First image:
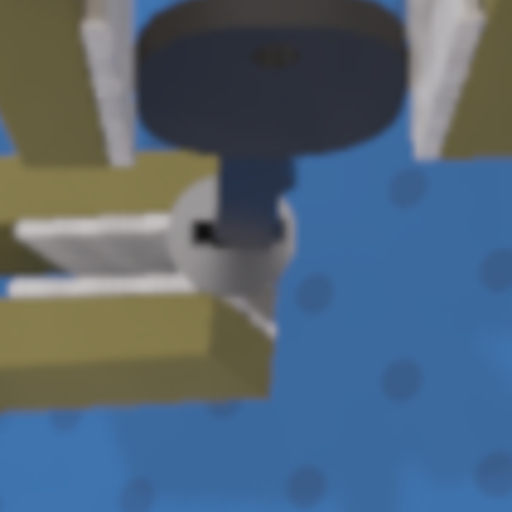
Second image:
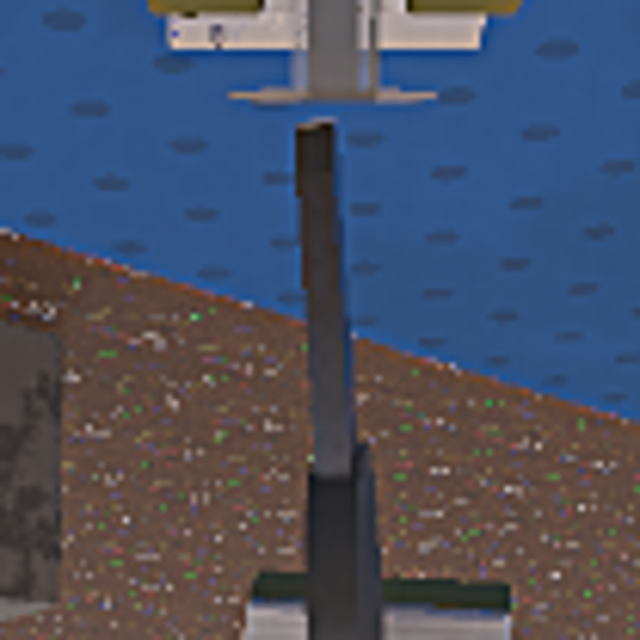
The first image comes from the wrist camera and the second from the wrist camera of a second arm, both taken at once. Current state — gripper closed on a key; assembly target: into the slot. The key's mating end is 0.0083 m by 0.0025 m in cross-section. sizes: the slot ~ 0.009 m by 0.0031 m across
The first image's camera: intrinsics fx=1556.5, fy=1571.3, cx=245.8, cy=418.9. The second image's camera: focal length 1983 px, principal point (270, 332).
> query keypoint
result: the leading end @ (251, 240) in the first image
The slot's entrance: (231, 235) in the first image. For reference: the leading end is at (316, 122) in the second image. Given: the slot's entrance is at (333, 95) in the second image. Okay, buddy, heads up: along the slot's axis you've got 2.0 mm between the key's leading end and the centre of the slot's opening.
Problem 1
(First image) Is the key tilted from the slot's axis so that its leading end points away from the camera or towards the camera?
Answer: towards
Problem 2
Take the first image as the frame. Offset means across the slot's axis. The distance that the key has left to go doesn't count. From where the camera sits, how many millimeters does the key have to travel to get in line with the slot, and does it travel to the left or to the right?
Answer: 2 mm, to the left
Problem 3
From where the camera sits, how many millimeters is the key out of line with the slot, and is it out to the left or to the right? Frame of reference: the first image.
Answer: 2 mm, to the right
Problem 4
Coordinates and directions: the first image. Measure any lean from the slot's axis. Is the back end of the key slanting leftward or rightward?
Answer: It slants rightward.
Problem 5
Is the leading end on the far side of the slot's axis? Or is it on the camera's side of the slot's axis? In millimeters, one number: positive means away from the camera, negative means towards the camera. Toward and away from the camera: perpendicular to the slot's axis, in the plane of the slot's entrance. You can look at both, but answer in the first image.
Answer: -1
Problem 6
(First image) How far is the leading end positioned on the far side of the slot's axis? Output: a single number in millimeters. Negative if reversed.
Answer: -1
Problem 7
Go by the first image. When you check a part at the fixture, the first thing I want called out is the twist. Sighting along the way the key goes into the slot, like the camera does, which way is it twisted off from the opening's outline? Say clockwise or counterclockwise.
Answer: counterclockwise
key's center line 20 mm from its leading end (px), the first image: (260, 159)
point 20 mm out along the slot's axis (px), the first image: (232, 167)
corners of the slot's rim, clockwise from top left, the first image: (192, 218), (272, 225), (270, 252), (189, 245)
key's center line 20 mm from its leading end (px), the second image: (334, 405)
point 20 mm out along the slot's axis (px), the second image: (331, 386)
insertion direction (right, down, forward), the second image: [0.00, -0.98, -0.18]
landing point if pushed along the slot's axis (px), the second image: (316, 93)
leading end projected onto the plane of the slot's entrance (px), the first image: (250, 246)
